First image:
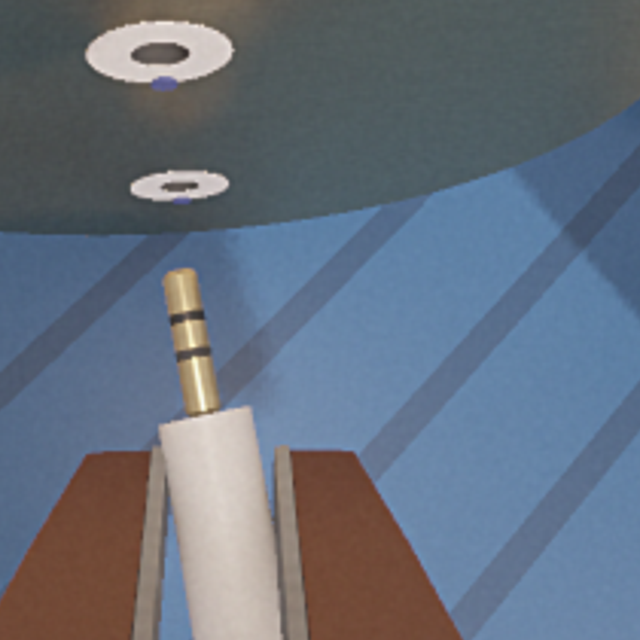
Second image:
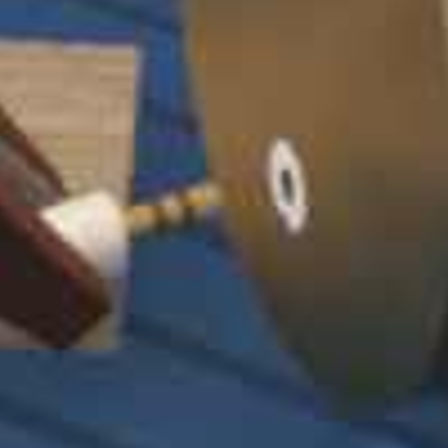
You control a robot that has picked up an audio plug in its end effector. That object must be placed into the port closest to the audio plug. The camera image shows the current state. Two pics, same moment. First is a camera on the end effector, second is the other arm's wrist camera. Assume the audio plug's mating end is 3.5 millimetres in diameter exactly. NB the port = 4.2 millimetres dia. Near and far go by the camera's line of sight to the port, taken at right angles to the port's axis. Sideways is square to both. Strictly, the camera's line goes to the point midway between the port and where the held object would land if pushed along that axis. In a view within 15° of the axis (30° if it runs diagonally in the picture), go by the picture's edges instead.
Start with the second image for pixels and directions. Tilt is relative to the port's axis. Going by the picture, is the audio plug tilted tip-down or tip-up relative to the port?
tip-up

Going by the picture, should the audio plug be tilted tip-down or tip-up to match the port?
tip-down

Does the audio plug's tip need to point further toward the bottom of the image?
Yes

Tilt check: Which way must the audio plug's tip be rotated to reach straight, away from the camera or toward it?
The tip must be rotated 4° toward the camera.

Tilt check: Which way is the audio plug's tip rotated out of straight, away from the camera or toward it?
The tip is rotated 4° away from the camera.

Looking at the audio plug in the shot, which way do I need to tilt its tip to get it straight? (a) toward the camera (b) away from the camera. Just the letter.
a
